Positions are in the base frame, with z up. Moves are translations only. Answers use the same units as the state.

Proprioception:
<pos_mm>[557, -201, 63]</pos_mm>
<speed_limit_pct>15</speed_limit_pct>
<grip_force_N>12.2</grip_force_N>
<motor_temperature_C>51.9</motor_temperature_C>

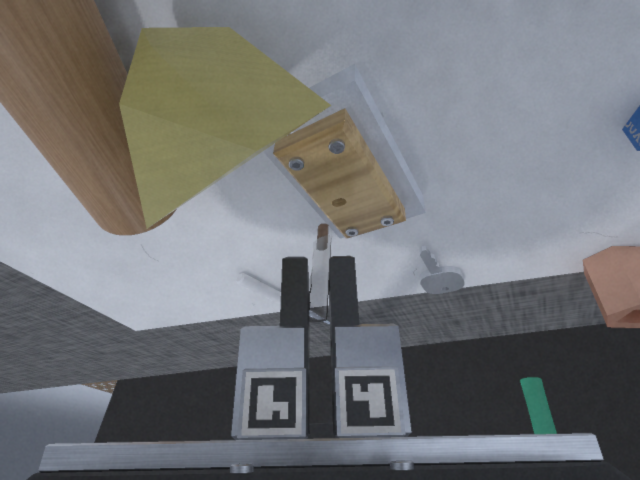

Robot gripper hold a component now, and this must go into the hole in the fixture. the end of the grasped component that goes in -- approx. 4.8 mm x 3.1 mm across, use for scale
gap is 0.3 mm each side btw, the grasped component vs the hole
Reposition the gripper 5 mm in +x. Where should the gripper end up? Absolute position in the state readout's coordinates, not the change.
[562, -201, 63]
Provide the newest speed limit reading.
15%
